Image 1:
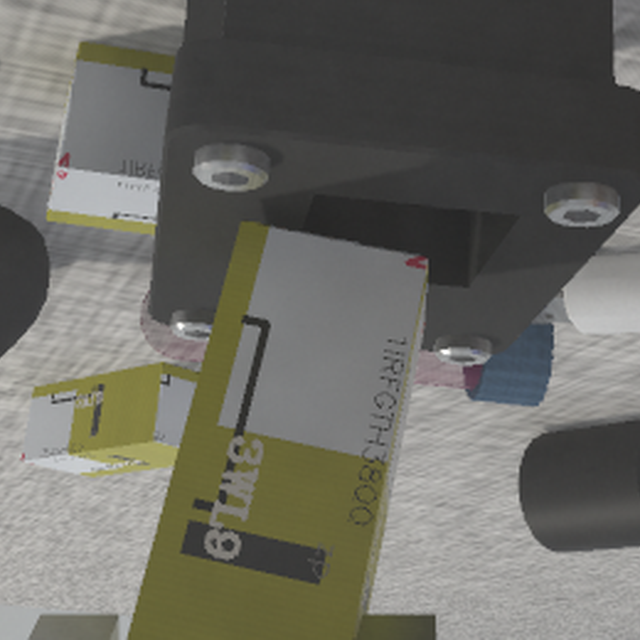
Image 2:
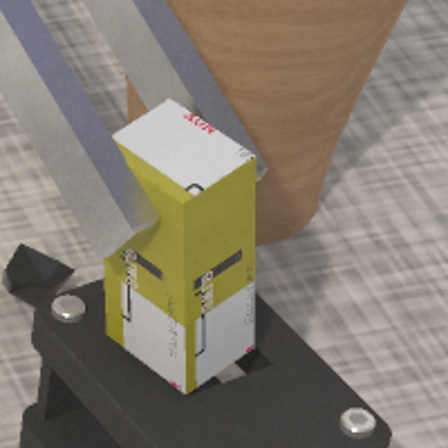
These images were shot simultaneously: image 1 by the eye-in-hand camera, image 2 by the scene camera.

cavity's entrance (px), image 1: (397, 244)
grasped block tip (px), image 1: (338, 277)
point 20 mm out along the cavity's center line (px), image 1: (385, 479)
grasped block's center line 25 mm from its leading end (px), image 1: (268, 574)
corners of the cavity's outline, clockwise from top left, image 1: (314, 193), (520, 215), (468, 287), (287, 270)
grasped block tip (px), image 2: (179, 342)
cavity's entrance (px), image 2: (196, 342)
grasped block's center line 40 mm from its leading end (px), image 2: (176, 172)
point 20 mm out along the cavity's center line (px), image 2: (211, 255)
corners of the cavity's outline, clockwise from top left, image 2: (121, 320), (203, 292), (273, 364), (190, 394)
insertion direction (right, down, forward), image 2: [-0.02, 0.74, 0.67]
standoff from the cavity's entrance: 3.1 mm
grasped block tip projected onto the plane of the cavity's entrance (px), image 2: (177, 355)
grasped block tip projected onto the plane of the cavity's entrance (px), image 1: (340, 243)

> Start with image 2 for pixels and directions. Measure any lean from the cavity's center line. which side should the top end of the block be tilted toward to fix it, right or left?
right

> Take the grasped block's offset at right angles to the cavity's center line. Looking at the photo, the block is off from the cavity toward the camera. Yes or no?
Yes

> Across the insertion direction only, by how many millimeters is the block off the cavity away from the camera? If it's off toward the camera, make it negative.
-4.2 mm

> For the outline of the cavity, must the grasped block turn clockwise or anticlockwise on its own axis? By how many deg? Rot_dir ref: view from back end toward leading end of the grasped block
clockwise, 9°

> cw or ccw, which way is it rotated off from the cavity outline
ccw

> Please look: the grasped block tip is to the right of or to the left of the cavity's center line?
left

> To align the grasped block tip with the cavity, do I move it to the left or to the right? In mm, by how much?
right, 2.9 mm

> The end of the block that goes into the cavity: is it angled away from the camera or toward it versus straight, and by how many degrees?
Away from the camera, 6°

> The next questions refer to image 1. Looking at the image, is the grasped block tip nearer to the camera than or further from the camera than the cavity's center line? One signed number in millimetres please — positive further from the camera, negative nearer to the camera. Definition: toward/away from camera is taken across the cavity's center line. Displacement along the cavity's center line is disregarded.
0.7
